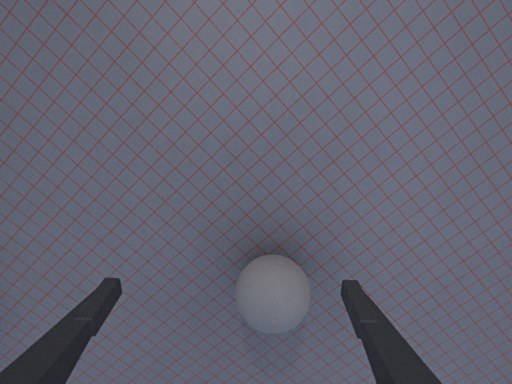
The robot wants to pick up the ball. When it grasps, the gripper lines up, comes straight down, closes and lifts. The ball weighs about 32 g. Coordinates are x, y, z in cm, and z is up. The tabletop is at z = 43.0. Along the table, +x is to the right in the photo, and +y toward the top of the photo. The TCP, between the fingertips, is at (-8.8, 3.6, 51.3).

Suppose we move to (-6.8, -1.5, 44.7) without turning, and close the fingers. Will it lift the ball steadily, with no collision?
Yes.
